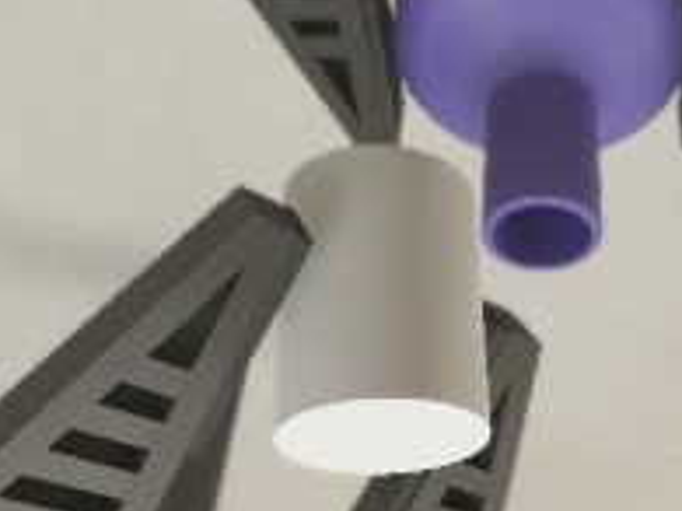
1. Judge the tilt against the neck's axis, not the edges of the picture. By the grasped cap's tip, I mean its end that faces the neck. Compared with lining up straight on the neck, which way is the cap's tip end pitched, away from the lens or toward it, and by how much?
Toward the lens, 5°
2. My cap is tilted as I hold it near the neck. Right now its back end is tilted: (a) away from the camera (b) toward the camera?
a
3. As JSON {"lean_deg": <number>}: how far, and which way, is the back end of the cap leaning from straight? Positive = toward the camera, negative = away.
{"lean_deg": -5}
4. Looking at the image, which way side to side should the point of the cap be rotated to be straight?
Right
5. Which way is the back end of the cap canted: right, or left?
It's canted right.
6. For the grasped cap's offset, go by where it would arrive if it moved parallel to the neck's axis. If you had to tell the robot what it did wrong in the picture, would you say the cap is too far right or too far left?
I'd say it's too far left.
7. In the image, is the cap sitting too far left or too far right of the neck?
Left
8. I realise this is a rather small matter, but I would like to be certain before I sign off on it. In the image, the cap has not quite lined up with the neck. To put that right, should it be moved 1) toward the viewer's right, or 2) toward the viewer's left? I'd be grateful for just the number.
1
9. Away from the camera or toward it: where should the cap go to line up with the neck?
Away from it
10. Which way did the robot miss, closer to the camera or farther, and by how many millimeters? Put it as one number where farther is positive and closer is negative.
-7 mm
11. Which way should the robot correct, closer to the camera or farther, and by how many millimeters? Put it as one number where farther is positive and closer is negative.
+7 mm
